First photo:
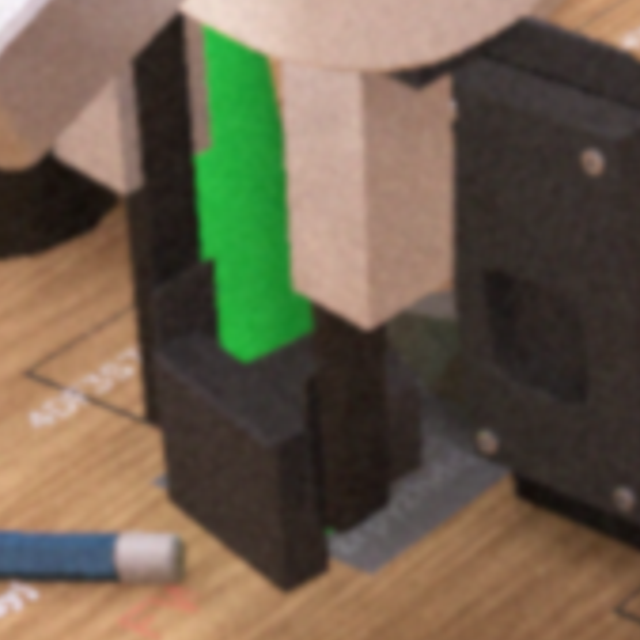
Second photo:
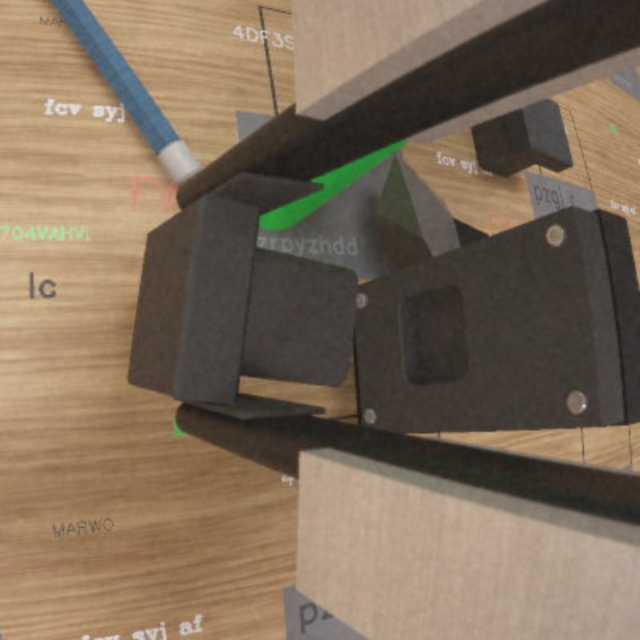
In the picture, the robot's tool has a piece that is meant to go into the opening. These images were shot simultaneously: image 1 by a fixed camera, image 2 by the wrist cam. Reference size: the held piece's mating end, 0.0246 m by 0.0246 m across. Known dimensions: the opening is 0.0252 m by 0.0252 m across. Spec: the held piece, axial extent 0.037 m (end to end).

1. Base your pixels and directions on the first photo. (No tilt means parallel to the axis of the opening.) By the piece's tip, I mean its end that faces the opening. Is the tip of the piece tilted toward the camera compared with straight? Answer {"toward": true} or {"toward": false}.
{"toward": true}
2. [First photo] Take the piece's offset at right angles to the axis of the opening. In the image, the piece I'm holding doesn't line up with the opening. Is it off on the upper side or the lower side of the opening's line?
upper
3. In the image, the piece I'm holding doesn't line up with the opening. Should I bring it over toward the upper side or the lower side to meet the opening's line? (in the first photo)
lower
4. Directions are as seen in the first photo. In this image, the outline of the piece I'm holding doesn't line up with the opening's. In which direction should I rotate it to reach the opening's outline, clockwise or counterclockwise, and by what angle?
Counterclockwise, 7.8°.
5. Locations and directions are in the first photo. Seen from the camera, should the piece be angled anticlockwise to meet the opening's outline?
Yes
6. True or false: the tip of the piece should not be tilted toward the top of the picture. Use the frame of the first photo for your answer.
False
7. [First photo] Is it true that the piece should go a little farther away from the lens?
Yes
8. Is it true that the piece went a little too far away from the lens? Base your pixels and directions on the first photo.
No
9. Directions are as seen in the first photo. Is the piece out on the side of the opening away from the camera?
No
